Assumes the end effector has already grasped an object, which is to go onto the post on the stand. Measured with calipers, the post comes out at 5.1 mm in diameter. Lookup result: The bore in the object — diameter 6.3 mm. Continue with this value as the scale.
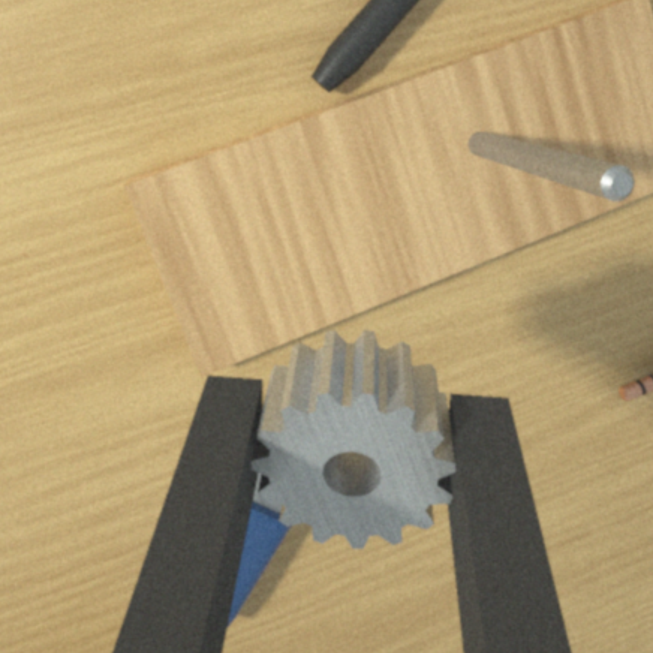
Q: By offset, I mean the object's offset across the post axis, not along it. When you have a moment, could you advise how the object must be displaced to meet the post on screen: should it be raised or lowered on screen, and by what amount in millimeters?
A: Raised, 24.5 mm
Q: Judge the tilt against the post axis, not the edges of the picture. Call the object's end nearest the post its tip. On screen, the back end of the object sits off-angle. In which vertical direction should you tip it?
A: Up
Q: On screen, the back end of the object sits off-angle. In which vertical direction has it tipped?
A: Down
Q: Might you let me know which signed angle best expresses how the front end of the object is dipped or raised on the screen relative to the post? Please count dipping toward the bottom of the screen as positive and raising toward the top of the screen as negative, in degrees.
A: -14.5°
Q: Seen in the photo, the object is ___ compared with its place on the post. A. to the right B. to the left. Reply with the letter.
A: B
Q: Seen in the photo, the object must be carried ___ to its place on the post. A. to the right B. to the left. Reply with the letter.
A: A
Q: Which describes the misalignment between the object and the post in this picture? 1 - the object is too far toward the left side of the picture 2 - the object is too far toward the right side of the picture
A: 1
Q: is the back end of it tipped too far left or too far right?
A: left
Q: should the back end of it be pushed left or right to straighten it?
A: right
